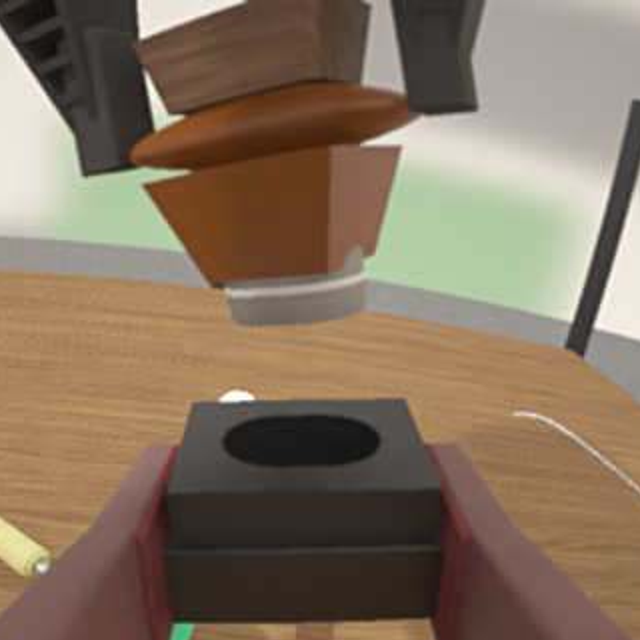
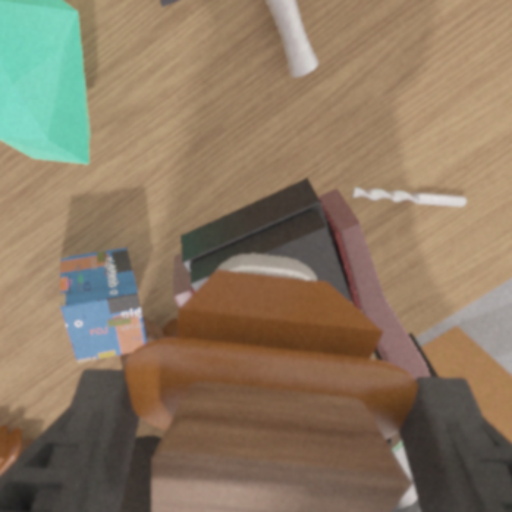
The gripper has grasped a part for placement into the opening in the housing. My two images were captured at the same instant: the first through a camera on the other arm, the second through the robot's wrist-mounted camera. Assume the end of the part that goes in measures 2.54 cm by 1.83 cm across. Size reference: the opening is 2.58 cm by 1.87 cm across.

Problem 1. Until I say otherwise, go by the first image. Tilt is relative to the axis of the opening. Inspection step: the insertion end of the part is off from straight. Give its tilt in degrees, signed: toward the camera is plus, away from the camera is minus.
4°
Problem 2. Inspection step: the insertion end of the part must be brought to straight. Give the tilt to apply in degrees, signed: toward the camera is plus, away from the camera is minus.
-4°
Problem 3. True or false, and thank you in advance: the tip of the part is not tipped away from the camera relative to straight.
True
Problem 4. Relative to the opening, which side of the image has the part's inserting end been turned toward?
Right
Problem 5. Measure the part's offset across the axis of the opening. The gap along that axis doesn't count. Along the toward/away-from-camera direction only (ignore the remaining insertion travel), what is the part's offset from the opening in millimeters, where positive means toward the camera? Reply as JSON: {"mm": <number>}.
{"mm": -19}
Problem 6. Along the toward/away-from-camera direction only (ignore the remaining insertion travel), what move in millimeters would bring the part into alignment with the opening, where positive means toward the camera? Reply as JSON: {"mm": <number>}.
{"mm": 19}
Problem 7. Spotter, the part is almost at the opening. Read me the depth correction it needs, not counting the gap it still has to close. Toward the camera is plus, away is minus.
+19 mm
